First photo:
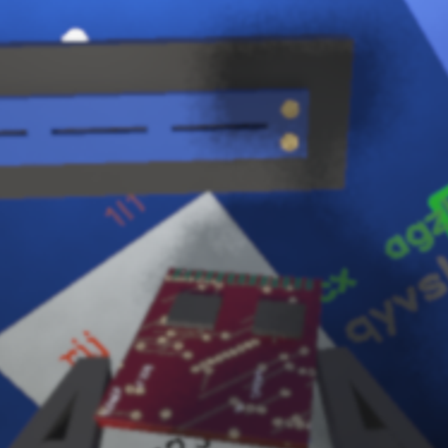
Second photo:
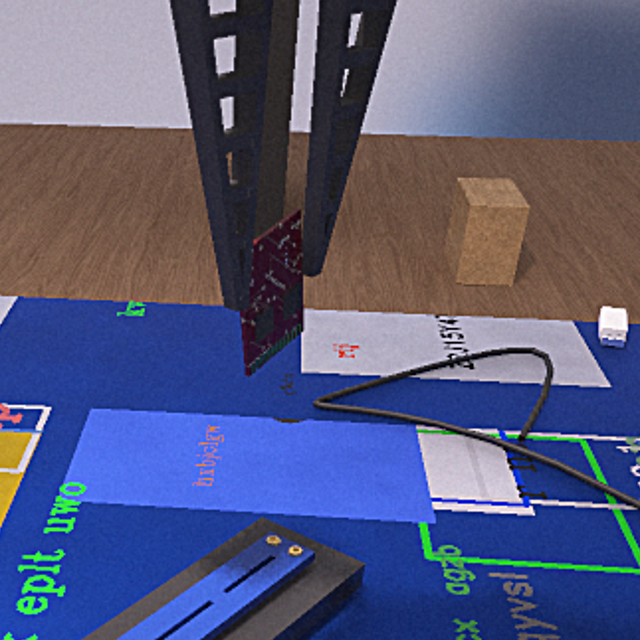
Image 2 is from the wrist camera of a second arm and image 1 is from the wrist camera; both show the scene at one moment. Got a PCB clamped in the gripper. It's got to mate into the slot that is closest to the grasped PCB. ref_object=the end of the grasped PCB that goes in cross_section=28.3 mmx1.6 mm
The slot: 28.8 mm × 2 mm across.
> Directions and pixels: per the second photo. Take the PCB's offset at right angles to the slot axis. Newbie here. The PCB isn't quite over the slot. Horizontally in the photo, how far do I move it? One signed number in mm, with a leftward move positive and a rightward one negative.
+2.8 mm
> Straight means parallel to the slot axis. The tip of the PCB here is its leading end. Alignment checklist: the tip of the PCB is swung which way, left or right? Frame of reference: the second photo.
right
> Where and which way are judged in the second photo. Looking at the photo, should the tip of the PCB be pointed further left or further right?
It should be pointed further left.
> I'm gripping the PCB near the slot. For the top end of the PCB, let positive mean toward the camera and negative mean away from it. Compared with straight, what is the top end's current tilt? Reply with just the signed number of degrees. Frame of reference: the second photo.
11
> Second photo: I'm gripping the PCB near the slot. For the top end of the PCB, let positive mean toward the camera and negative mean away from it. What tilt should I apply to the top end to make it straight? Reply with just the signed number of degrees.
-11
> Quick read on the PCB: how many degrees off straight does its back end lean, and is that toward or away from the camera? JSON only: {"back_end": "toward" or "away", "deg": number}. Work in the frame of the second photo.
{"back_end": "toward", "deg": 11}
